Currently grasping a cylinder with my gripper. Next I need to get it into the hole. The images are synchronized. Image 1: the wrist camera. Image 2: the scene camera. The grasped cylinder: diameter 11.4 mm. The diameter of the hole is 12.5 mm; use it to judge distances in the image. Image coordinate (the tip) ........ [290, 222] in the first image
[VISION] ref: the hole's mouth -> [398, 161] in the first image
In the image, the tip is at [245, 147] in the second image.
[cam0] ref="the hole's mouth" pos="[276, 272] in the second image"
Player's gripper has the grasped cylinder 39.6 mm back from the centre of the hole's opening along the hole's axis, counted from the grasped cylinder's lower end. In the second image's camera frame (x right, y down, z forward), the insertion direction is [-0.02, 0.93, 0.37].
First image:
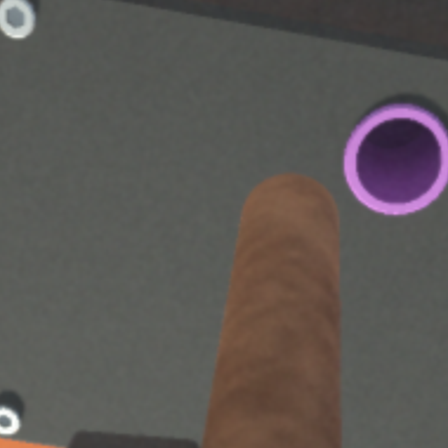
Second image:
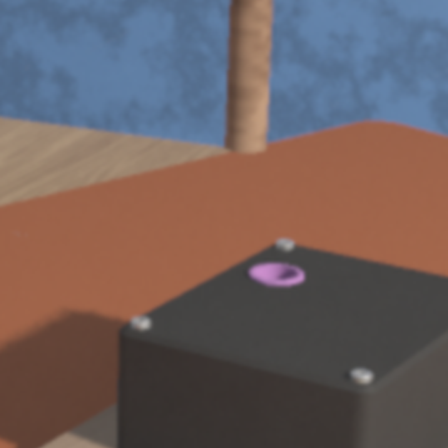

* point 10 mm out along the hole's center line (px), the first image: [401, 185]
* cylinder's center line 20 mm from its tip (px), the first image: [284, 294]
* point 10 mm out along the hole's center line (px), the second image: [277, 239]
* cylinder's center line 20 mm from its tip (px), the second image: [248, 74]
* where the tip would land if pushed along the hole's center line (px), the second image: [239, 285]
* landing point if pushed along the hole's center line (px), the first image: [298, 120]
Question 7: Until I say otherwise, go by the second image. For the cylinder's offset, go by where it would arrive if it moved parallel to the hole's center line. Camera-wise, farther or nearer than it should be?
Nearer
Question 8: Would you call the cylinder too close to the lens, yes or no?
Yes
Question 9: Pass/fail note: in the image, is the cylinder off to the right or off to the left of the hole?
Off to the left
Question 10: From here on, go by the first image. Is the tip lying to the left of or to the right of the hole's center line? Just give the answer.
left
